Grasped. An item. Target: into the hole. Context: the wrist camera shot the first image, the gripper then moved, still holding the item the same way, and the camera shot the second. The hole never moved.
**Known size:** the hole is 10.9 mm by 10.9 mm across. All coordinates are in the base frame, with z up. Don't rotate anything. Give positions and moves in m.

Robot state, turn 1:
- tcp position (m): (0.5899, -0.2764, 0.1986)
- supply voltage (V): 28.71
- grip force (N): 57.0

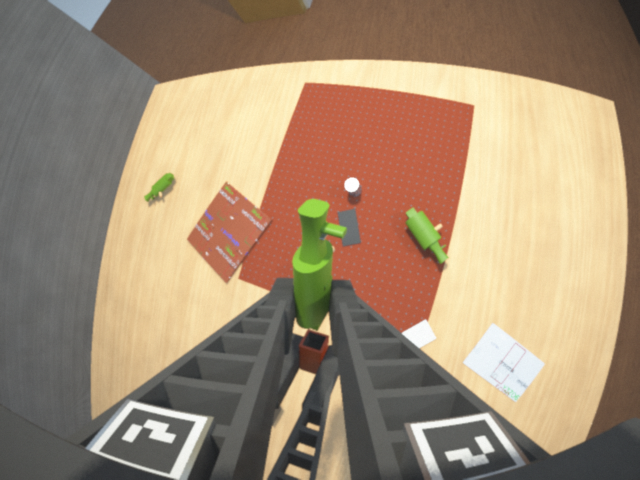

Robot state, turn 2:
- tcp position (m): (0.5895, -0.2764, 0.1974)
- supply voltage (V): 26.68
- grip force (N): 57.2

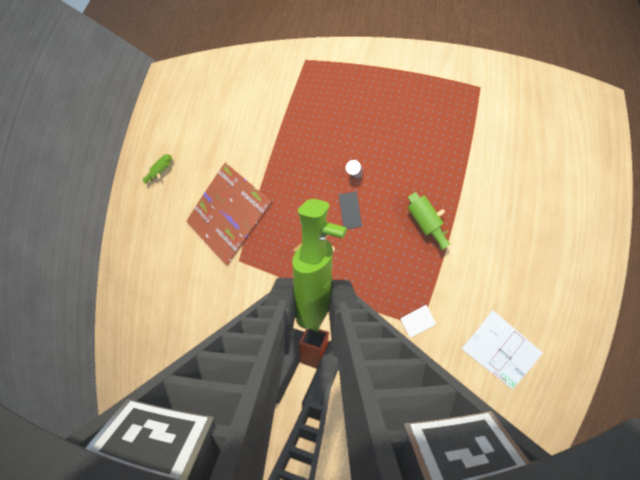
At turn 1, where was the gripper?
(0.5899, -0.2764, 0.1986)
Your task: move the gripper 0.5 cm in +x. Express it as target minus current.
(0.0050, 0.0000, 0.0000)
